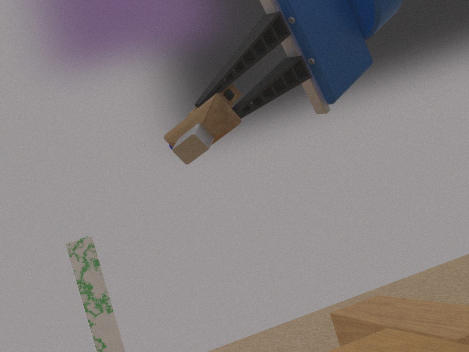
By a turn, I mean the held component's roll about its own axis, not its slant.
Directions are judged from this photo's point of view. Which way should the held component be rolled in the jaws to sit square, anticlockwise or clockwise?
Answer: Clockwise
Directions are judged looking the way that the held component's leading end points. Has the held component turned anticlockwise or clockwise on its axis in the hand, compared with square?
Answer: Clockwise
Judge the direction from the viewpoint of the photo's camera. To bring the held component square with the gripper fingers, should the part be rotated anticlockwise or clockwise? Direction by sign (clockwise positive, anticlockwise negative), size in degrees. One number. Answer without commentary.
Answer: +15
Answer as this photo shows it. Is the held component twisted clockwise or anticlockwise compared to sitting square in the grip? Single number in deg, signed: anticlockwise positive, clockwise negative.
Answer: +15
